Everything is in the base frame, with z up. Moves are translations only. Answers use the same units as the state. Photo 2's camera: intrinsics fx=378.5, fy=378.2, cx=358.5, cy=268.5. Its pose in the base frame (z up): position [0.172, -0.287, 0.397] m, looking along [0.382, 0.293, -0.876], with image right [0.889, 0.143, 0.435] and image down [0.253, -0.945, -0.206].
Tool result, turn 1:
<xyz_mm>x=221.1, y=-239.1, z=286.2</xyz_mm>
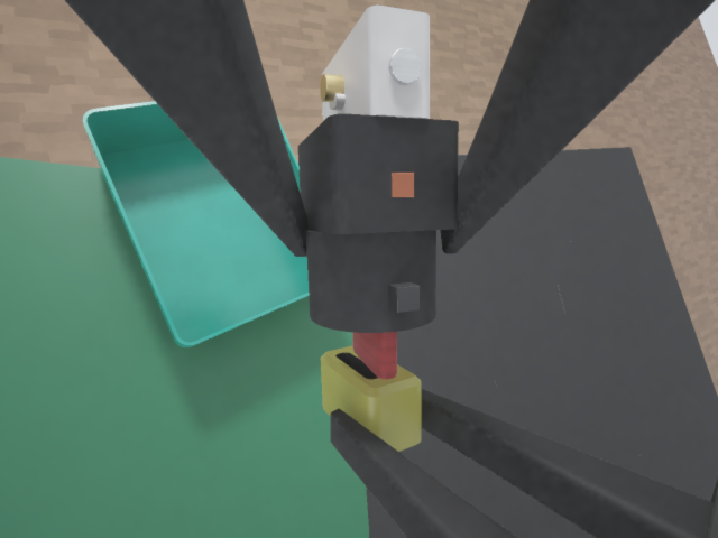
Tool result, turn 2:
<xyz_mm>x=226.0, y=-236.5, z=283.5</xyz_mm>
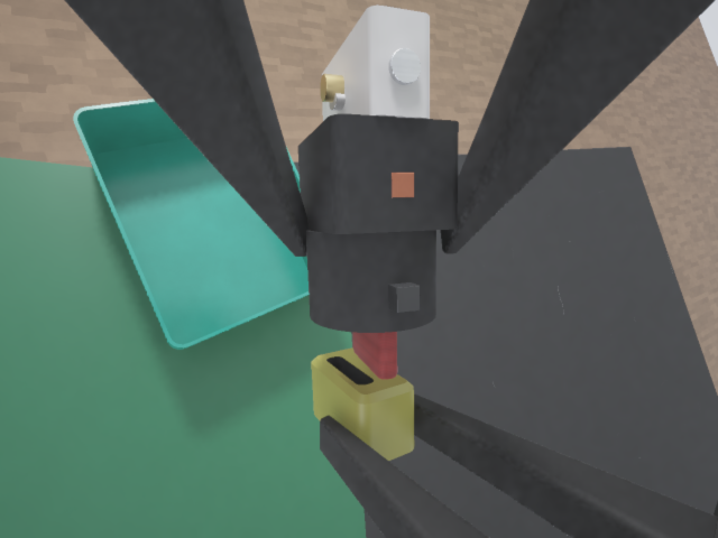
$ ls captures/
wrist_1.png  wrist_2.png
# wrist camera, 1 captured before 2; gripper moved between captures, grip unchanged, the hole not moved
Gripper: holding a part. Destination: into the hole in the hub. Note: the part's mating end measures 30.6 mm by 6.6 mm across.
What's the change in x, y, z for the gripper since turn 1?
x=4.9, y=2.6, z=-2.7
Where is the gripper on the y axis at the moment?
-236.5
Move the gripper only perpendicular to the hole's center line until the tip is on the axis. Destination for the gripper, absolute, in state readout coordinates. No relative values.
x=222.9, y=-231.3, z=265.8
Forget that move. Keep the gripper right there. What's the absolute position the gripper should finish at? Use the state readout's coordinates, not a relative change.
x=226.0, y=-236.5, z=283.5
